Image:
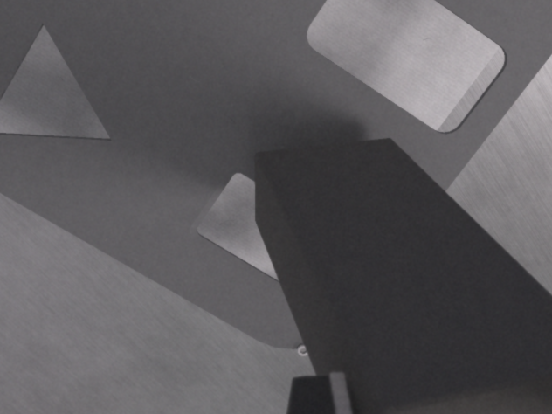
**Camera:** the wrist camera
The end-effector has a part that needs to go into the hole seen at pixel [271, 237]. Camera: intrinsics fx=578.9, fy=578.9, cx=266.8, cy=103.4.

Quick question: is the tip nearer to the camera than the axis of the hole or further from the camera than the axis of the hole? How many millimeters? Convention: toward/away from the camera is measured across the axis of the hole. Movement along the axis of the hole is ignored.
Nearer, 19.7 mm

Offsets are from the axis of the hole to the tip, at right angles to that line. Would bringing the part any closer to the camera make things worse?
Yes

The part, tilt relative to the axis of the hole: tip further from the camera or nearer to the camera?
Nearer

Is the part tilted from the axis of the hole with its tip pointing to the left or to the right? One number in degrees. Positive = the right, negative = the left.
-11

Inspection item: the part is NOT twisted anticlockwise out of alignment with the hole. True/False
False

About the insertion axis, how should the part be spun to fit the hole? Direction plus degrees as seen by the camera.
CW 35°

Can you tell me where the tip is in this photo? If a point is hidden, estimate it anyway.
(323, 179)

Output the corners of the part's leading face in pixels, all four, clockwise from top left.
(256, 153), (389, 138), (384, 204), (256, 221)

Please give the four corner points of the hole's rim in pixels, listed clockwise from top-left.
(236, 171), (349, 241), (305, 299), (193, 233)

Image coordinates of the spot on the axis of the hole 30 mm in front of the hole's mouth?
(274, 291)

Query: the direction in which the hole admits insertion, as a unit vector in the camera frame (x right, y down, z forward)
[-0.01, -0.23, 0.97]

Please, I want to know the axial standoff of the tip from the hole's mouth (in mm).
9.6 mm

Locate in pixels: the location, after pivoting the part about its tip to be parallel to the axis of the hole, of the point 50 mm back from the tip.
(350, 272)
